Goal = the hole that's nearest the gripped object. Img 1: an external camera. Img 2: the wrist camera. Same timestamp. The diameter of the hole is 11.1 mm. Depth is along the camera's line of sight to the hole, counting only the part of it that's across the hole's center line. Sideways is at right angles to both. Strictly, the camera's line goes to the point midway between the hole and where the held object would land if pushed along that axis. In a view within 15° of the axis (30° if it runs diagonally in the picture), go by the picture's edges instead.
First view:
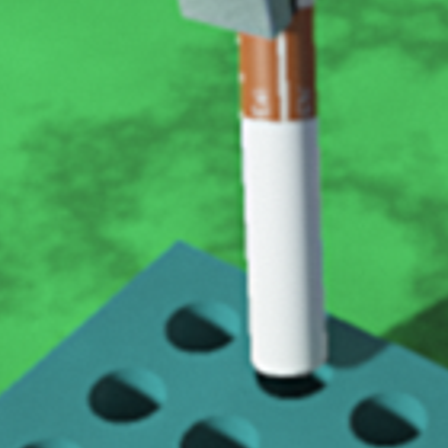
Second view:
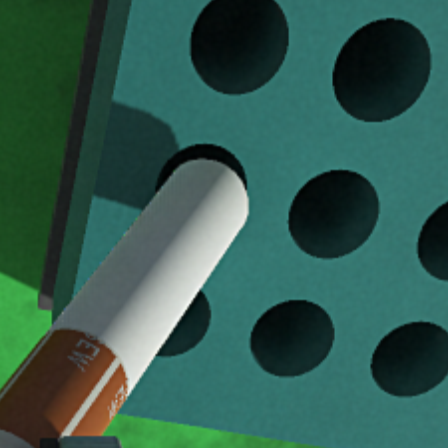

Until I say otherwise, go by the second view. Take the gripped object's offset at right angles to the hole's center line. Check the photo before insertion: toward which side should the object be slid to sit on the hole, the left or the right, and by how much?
The left, 1 mm
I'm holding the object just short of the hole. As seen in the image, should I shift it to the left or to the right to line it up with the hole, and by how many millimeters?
To the left, 1 mm
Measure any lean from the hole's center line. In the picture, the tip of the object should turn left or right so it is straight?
left
